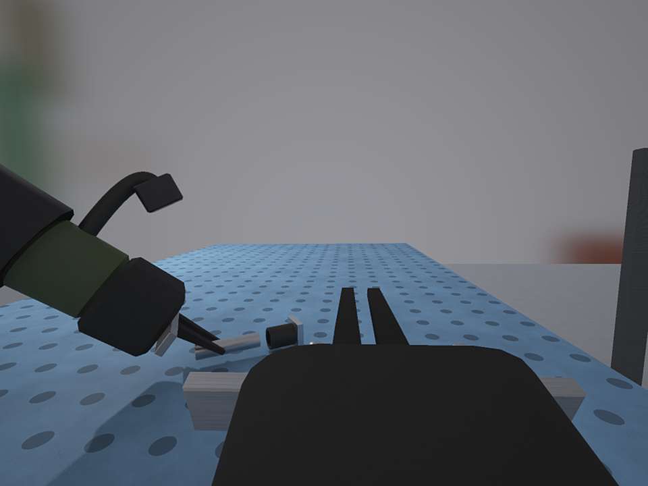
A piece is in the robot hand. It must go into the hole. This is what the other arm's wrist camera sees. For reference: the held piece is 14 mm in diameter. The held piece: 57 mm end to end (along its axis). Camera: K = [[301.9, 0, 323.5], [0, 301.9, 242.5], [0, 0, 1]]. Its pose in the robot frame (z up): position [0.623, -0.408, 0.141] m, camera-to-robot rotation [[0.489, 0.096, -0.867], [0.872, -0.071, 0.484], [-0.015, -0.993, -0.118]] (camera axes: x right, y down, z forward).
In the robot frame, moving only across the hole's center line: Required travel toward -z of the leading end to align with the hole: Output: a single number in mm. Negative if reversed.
0.1

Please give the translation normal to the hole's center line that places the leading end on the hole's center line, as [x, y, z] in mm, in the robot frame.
[2.3, -0.1, -0.1]

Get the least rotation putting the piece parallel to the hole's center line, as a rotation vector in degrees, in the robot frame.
[-1, 0, 3]

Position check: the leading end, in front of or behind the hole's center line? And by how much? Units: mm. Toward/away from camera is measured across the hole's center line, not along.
Can't tell exactly from this view: somewhere between 7.0 mm in front and 10.0 mm behind. I'd look again from closer, or from another side.

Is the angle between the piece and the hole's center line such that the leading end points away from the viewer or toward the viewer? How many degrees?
toward, 3 degrees

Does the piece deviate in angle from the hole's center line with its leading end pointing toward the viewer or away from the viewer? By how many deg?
toward, 3 degrees
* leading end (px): [258, 339]
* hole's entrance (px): [268, 338]
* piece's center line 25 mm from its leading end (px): [232, 344]
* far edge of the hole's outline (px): [266, 339]
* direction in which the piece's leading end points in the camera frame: [0.91, -0.07, 0.40]
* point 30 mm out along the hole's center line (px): [237, 345]
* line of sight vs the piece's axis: 80 degrees
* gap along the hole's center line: 8.8 mm
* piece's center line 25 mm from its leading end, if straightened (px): [232, 345]
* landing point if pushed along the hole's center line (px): [267, 337]
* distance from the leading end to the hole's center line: 2.3 mm
